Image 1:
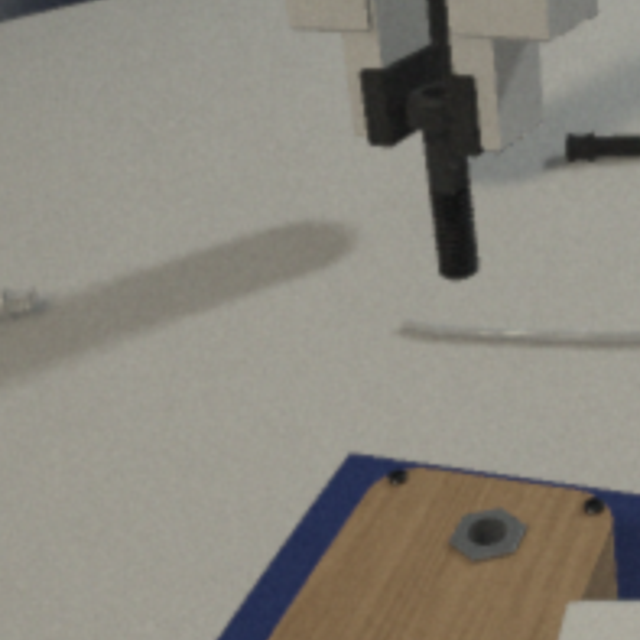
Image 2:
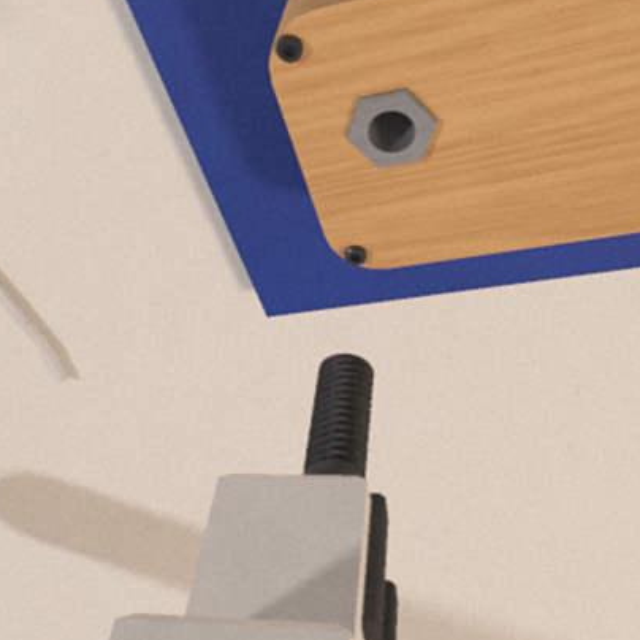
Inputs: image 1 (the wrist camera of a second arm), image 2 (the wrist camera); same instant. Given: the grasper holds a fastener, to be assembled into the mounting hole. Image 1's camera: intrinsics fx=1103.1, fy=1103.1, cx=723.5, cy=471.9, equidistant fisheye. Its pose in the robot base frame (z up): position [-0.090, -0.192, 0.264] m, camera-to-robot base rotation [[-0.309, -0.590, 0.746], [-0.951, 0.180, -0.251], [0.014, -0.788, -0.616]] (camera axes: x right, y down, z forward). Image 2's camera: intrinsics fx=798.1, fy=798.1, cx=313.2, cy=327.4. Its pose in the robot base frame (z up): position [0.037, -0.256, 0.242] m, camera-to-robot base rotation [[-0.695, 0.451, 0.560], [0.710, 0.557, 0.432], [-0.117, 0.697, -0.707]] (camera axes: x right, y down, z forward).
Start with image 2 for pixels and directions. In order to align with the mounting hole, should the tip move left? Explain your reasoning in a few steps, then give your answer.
Tip at (346, 371), mounting hole at (391, 132)
Gap along the axis ≈ 62.3 mm
Pushed straight in, it lands at (374, 133)
Its miss has a component of 16.5 px left
Scale that way ≈ 5.21 px/mm
Offset = 16.5 / 5.21 = 3.2 mm
Final answer: no
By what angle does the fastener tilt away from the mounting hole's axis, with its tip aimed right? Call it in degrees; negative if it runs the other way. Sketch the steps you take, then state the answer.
Tip at (346, 371)
10 mm back along its center line: (339, 428)
If it were straight, that would be at (339, 428)
The difference has a component of 0.0 px left
At about 7.77 px/mm, that's 0.0 / 7.77 = 0.0 mm
Its back end leans asin(0.0 / 10) = 0° that way
Final answer: 0
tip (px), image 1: (459, 271)
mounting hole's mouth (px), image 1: (487, 531)
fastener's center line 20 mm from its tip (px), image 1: (448, 174)
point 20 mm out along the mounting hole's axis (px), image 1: (476, 459)
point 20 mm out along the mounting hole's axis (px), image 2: (386, 192)
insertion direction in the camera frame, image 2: [0.12, -0.70, 0.71]
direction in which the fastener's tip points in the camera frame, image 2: [0.12, -0.70, 0.71]
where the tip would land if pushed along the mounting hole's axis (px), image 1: (494, 522)
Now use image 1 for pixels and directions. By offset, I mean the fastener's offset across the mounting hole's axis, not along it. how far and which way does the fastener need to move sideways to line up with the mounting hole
1.8 mm left
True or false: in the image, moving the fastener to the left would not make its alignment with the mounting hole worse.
True
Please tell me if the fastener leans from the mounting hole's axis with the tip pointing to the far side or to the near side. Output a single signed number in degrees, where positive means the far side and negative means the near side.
0
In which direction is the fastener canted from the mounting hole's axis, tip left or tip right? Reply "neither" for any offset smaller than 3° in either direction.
neither
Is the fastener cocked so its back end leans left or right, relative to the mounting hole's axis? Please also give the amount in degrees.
0°
